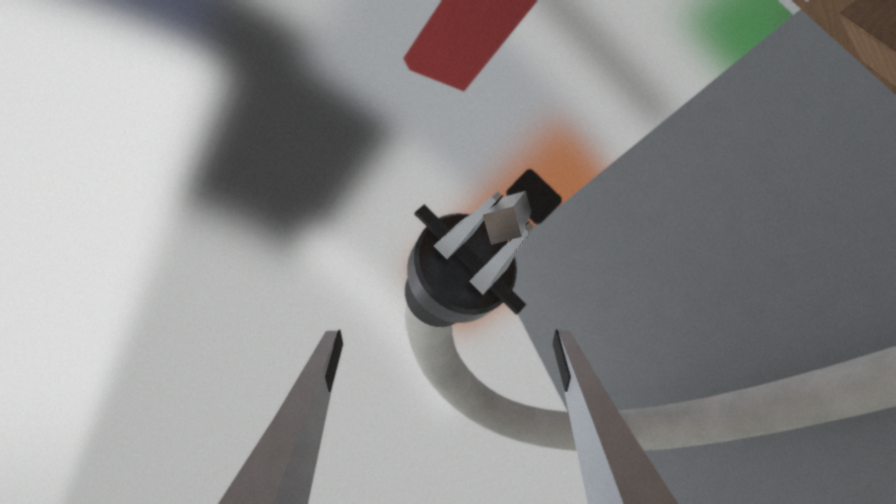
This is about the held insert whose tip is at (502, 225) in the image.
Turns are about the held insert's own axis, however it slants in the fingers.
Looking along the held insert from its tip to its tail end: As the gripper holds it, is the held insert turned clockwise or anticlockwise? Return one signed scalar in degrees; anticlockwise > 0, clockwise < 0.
-31
